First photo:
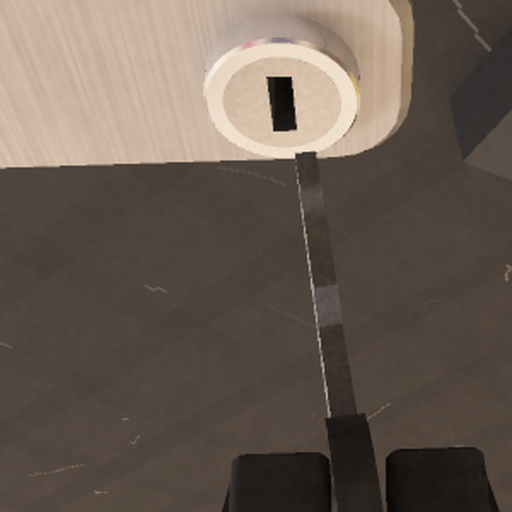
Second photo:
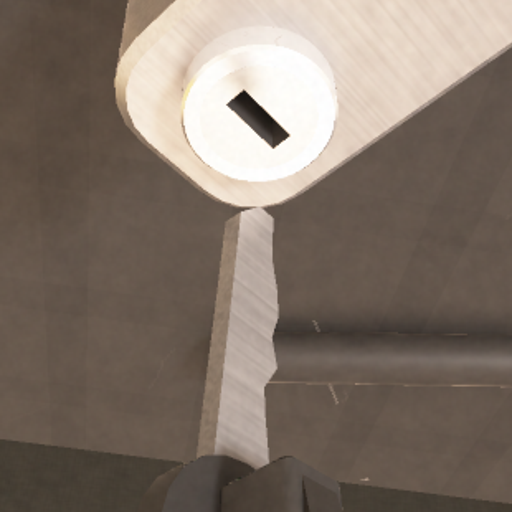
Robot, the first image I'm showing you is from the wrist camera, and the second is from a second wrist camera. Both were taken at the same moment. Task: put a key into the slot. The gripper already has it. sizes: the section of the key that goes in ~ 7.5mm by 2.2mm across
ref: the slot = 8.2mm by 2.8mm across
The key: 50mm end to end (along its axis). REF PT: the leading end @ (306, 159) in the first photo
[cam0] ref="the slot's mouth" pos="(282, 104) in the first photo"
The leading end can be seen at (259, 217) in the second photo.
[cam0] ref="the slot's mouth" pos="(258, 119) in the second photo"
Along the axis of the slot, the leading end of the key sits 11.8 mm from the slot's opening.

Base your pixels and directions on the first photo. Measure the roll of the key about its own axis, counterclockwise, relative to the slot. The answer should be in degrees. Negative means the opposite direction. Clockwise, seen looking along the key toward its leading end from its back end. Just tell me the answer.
0.0

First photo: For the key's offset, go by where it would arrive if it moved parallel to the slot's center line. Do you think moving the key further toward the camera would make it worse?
Yes

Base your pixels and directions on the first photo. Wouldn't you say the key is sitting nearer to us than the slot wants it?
Yes

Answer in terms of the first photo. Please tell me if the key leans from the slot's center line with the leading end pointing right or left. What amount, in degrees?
Left, 6.0 degrees

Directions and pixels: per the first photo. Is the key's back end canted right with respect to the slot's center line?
Yes

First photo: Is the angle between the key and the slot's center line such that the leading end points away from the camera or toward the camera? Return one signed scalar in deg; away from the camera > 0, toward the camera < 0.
+0.5

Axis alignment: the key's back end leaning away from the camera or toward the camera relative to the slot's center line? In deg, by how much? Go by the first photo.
Toward, 0.5 degrees

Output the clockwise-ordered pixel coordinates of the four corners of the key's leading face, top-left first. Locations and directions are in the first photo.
(294, 153), (315, 150), (317, 166), (296, 168)

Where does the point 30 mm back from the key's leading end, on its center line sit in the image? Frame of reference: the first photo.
(341, 411)

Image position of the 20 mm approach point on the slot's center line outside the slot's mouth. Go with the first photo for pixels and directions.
(279, 241)

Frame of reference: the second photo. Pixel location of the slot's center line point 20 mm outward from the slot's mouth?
(261, 237)

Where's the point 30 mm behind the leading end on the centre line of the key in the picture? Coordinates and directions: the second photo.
(236, 454)

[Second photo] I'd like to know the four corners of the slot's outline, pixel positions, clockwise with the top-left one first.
(225, 104), (244, 88), (291, 135), (273, 149)

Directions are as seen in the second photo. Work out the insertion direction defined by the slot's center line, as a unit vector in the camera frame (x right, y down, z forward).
[0.01, -0.78, 0.63]

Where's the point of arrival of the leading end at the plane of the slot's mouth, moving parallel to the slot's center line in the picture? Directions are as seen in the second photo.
(257, 151)

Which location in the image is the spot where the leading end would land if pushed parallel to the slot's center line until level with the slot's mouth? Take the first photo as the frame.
(306, 82)

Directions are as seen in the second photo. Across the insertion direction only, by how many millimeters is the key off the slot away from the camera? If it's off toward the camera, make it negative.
+4.3 mm

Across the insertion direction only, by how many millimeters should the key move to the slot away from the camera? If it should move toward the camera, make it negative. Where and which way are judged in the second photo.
-4.3 mm
